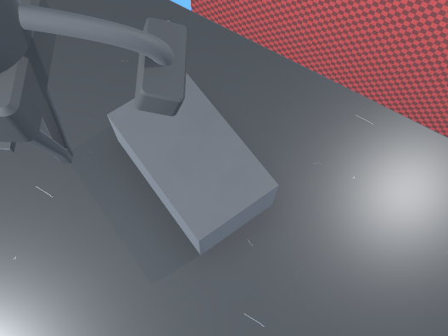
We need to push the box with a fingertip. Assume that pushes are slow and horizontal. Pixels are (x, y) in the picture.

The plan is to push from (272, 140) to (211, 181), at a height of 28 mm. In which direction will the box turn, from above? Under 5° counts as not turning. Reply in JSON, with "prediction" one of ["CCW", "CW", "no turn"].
{"prediction": "CW"}
